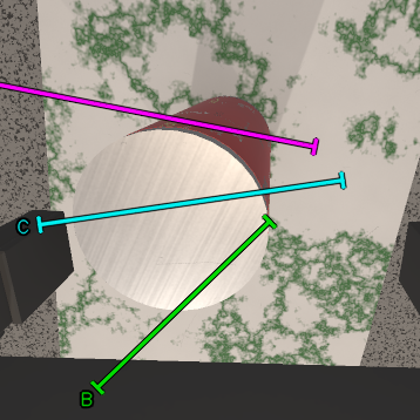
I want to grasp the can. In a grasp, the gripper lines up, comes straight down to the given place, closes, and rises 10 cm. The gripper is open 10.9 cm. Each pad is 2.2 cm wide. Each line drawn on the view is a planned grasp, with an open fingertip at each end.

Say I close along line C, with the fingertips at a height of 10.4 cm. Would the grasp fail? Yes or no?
No
